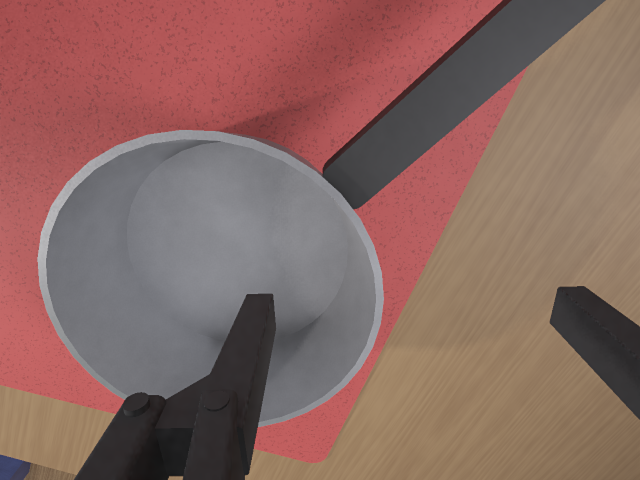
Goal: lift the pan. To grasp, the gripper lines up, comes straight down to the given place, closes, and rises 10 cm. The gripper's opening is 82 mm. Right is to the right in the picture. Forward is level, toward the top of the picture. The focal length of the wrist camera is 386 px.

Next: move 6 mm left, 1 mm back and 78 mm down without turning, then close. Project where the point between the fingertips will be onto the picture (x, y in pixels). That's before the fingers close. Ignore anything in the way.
(365, 220)

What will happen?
It swings in the fingers, since they grip too far from its center of mass.
